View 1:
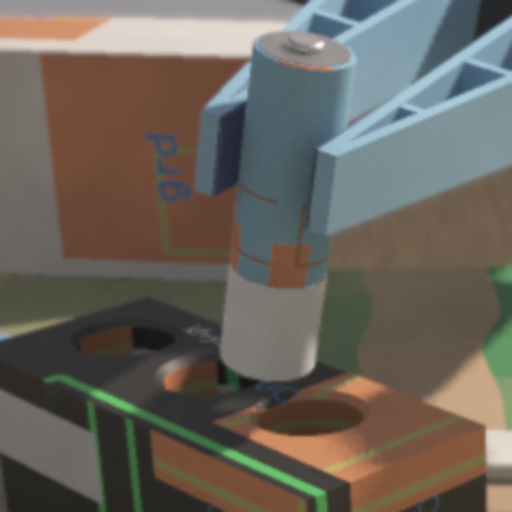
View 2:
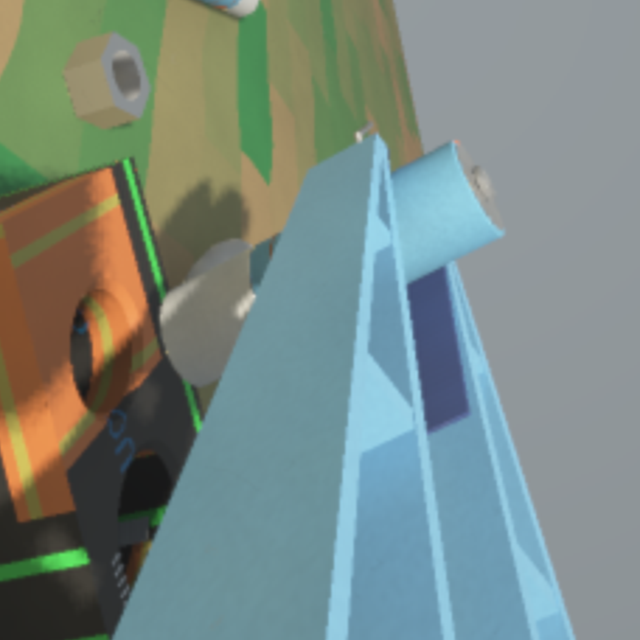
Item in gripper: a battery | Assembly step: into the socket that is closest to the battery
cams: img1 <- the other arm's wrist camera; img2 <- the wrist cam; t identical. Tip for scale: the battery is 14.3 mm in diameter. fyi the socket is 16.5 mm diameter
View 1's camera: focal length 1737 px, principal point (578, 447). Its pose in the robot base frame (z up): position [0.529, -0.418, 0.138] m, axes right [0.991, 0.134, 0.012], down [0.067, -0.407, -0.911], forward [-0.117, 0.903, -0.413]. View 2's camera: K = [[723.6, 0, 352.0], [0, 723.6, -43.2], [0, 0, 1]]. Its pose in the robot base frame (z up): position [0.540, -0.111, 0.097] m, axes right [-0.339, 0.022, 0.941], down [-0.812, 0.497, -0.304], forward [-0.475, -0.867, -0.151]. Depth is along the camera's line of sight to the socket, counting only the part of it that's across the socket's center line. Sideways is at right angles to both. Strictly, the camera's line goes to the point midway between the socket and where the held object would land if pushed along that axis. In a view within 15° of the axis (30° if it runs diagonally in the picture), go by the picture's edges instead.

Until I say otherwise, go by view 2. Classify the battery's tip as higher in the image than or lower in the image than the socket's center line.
lower

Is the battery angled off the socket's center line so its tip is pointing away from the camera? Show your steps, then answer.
If it were straight, the battery would be seen about 63° from end-on
It's seen about 58° from end-on
Its back end leans 63 - 58 = 5° toward the camera, so its tip points away from the camera
Answer: yes

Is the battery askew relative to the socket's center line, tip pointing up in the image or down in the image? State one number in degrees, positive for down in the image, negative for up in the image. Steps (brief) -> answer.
Tip at (189, 336)
50 mm back along its center line: (479, 185)
If it were straight, that would be at (512, 256)
The difference has a component of 74.9 px up in the image
At about 7.7 px/mm, that's 74.9 / 7.7 = 9.7 mm
Its back end leans asin(9.7 / 50) = 11° that way, so its tip points down in the image
Answer: 11

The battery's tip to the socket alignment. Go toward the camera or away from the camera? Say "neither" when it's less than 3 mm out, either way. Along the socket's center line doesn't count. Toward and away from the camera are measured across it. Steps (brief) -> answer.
View 2: tip at (189, 336), socket at (109, 347)
View 1: tip at (267, 359), socket at (310, 412)
Let g be the gap along the axis, d the offset away from view 2's camera, and s the offset downward in view 2
s ≈ 1.2 mm
In view 2 it looks 11.3 mm out along the axis: 0.85 g + 0.53 d = 11.3
In view 1 it looks -6.0 mm across the axis (right is positive): -0.94 d - 0.34 s = -6.0
Solving: g = 9.6 mm, d = 5.9 mm
Answer: toward
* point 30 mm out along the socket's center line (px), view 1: (299, 227)
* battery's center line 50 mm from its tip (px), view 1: (305, 47)
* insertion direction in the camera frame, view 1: [-0.01, 0.91, 0.41]
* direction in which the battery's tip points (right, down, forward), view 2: [-0.85, 0.50, 0.16]
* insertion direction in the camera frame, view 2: [-0.94, 0.30, 0.15]
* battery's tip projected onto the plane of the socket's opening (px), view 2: (131, 350)
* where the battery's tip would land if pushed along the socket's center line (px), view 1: (271, 416)
